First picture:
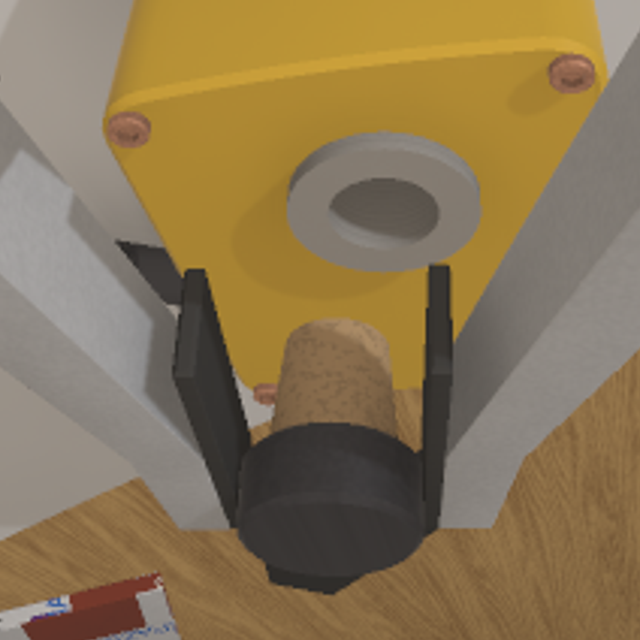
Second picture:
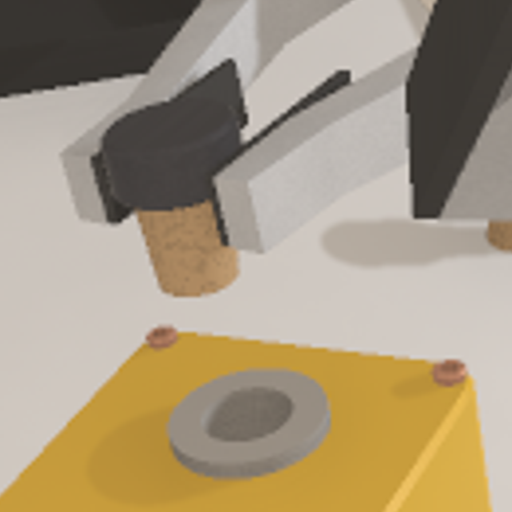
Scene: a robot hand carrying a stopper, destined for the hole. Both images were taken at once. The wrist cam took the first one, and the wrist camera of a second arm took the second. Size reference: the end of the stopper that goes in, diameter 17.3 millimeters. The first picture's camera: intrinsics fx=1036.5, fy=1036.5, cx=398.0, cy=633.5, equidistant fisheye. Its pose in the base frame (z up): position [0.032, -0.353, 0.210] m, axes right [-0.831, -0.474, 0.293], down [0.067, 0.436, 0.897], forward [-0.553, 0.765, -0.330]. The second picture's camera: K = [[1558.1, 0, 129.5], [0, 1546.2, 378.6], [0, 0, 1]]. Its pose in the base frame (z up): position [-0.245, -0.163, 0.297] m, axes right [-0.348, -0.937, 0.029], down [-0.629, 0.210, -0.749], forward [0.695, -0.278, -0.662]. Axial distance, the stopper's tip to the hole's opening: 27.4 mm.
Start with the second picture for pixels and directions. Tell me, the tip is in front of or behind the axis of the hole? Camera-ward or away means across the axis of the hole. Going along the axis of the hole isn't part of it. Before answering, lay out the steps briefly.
The second picture: tip at (199, 277), hole at (246, 414)
The first picture: tip at (337, 349), hole at (383, 214)
Let g be the gap along the axis, d the offset away from the second picture's camera, and s the offset to the right in the second picture
s ≈ -2.7 mm
In the second picture it looks 26.2 mm out along the axis: 0.83 g + 0.56 d = 26.2
In the first picture it looks 19.2 mm out along the axis: 0.76 g - 0.46 d - 0.46 s = 19.2
Solving: g = 27.4 mm, d = 6.2 mm
Answer: Behind
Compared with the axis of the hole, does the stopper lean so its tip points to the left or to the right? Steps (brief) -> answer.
Tip at (199, 277)
30 mm back along its center line: (167, 125)
If it were straight, that would be at (163, 128)
The difference has a component of 5.1 px to the right
At about 5.85 px/mm, that's 5.1 / 5.85 = 0.9 mm
Its tail end leans asin(0.9 / 30) = 2° that way, so its tip points to the left
Answer: Left
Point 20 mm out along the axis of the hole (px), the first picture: (382, 316)
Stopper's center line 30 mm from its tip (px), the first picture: (330, 540)
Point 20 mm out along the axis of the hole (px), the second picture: (226, 325)
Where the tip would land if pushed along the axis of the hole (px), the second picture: (228, 399)
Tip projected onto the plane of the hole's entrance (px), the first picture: (342, 204)
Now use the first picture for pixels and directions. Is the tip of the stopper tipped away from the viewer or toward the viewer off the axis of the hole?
Away
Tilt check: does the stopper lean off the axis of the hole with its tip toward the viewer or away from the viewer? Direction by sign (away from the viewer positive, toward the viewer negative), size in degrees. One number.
+3
